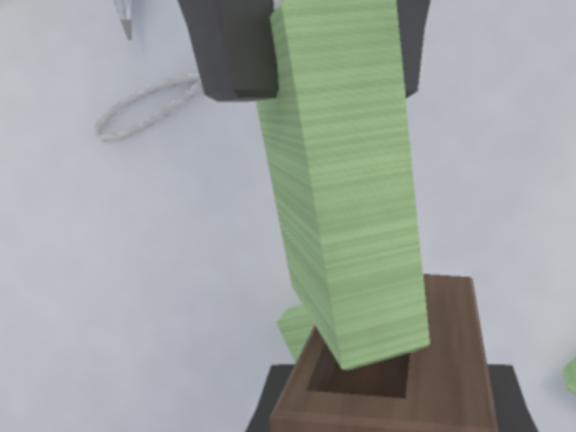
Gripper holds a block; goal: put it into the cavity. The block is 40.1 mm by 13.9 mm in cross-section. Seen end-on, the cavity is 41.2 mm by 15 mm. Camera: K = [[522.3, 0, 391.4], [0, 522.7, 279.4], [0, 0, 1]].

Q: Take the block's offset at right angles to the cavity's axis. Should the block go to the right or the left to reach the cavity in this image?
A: The right

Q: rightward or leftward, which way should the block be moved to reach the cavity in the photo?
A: rightward

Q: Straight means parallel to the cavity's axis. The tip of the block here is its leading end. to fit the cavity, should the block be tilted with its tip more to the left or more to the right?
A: left

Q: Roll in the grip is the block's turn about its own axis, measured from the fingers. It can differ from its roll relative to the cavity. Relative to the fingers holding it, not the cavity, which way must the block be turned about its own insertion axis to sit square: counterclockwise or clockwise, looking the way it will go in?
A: Counterclockwise

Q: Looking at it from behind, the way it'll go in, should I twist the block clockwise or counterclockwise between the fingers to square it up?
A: counterclockwise

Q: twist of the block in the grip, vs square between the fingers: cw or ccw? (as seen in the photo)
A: cw

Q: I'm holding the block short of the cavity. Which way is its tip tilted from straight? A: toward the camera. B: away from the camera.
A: A

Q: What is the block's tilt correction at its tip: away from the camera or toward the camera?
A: The tip needs 2° away from the camera.

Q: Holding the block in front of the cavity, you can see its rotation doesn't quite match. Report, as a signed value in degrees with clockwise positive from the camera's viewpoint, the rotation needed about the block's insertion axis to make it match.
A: +26 degrees
